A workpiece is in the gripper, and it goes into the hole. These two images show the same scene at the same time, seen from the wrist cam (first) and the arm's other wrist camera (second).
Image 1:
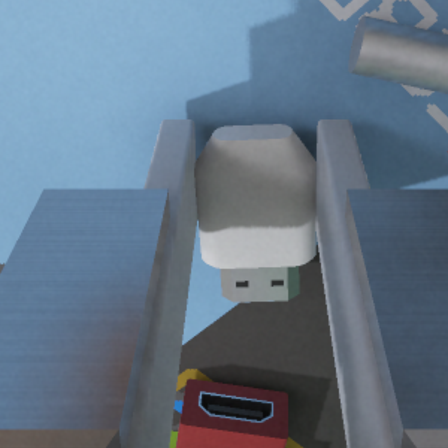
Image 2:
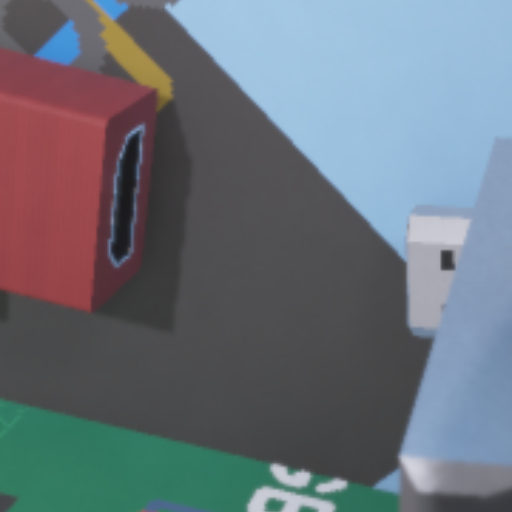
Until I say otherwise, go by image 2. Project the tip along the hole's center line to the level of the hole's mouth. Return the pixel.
(124, 200)
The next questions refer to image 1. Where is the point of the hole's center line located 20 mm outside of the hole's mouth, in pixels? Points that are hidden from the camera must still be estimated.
(251, 335)
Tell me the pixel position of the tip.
(260, 294)
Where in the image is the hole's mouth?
(236, 408)
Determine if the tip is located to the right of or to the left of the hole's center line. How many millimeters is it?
0 mm
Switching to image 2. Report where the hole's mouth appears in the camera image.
(124, 200)
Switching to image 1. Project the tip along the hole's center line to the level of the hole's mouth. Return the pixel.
(236, 408)
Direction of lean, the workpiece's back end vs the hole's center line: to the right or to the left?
Left
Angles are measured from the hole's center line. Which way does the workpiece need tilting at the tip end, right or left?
Left
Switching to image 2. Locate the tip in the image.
(411, 274)
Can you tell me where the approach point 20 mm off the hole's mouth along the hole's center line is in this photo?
(316, 249)
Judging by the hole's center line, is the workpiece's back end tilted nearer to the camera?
Yes
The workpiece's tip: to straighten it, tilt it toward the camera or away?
Toward, by 5°.
